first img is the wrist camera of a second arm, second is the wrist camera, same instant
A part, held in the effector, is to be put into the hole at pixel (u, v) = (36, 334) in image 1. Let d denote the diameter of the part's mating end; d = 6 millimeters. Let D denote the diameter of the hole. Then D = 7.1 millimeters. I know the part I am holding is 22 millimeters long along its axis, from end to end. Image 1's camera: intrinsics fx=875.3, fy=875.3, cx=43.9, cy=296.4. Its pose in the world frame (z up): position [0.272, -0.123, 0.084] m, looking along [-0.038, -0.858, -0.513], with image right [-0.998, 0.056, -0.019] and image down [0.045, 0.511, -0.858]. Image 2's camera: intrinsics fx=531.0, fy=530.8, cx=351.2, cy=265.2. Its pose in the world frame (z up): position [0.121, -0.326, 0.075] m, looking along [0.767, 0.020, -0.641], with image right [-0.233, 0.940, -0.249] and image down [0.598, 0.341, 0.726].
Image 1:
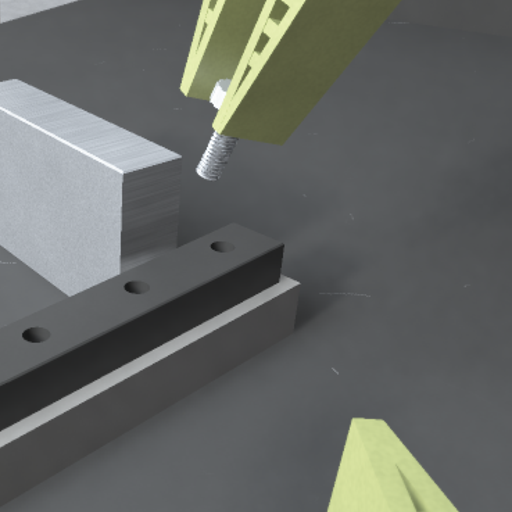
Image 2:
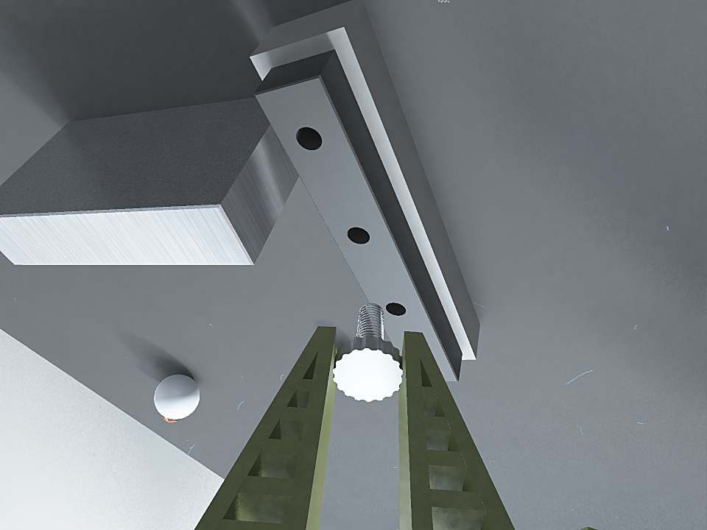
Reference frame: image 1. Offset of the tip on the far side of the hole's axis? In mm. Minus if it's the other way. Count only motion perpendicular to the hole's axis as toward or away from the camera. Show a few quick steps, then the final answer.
Image 1: tip at (207, 174), hole at (36, 334)
Image 2: tip at (371, 312), hole at (395, 309)
Let g be the gap along the axis, d the offset away from image 1's camera, and s the offset to the right in image 1
s ≈ 40.3 mm
In image 1 it looks 37.1 mm out along the axis: 0.84 g + 0.55 d - 0.06 s = 37.1
In image 2 it looks -5.4 mm across the axis (right is positive): -0.95 d + 0.3 s = -5.4
Solving: g = 35.0 mm, d = 18.4 mm
So: +18.4

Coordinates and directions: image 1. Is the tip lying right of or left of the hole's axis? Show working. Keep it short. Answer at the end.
Tip at (207, 174), hole at (36, 334)
Gap along the axis ≈ 35.5 mm
Pushed straight in, it lands at (196, 301)
Its miss has a component of 159.3 px right
Scale that way ≈ 3.96 px/mm
Offset = 159.3 / 3.96 = 40.2 mm
So: right

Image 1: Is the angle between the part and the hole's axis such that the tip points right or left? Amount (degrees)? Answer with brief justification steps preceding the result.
Tip at (207, 174)
10 mm back along its center line: (224, 138)
If it were straight, that would be at (210, 135)
The difference has a component of 14.6 px right
At about 4.33 px/mm, that's 14.6 / 4.33 = 3.4 mm
Its tail end leans asin(3.4 / 10) = 20° that way, so its tip points left
So: left, 20°

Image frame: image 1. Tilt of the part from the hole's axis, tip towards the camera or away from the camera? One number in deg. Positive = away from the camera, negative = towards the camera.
+3
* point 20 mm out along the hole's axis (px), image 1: (34, 263)
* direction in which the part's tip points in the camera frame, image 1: [-0.31, 0.77, 0.56]
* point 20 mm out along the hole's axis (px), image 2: (383, 358)
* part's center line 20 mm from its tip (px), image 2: (368, 370)
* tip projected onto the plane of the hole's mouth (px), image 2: (399, 213)

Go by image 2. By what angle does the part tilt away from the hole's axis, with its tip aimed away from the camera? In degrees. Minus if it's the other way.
+18

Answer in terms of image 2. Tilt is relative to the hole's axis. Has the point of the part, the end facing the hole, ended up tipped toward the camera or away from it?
Away from it
